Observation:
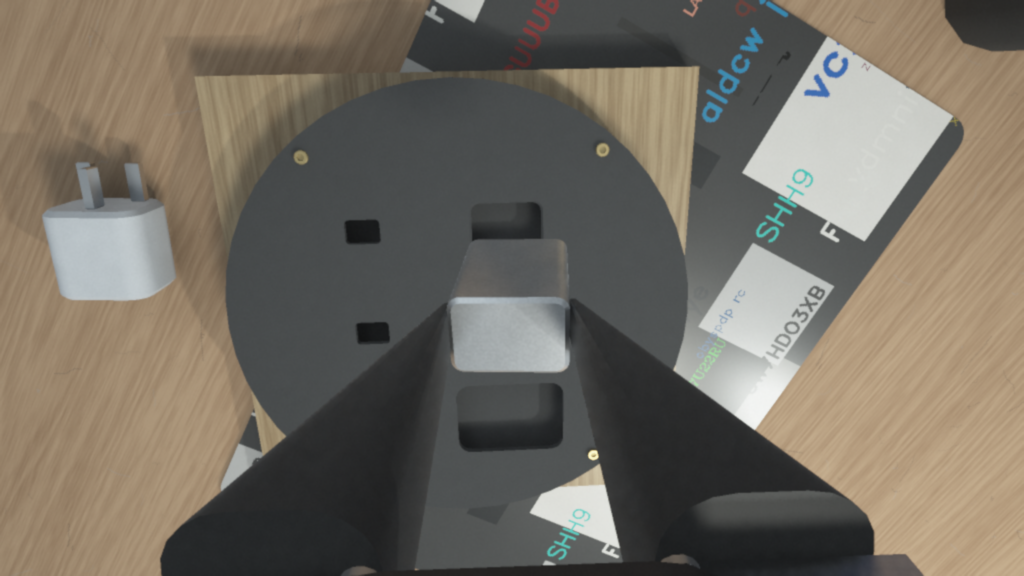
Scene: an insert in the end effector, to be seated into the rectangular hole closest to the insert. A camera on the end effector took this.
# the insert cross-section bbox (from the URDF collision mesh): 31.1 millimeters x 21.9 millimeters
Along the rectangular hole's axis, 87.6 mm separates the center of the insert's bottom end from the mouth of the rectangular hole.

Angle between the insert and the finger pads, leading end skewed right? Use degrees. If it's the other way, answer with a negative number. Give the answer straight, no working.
4.8
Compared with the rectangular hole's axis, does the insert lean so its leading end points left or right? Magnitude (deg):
6.6° right
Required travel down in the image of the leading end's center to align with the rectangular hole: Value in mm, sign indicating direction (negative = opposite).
7.1
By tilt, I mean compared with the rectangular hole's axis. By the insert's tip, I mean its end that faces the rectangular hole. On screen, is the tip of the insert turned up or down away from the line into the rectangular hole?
up
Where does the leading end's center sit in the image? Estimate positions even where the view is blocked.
[518, 270]
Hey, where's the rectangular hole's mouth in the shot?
[506, 227]
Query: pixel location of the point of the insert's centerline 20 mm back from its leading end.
[514, 296]
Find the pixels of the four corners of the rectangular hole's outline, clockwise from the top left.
[470, 204], [541, 202], [541, 250], [472, 252]
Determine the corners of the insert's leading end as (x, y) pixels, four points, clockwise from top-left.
[472, 241], [563, 241], [563, 297], [475, 297]
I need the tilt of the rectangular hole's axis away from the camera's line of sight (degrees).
13.7
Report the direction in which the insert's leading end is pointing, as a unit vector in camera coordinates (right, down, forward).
[0.07, -0.42, 0.91]
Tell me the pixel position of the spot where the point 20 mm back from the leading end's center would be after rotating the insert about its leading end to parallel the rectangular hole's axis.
[522, 290]
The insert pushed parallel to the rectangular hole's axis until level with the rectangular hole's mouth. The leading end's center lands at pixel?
[506, 212]
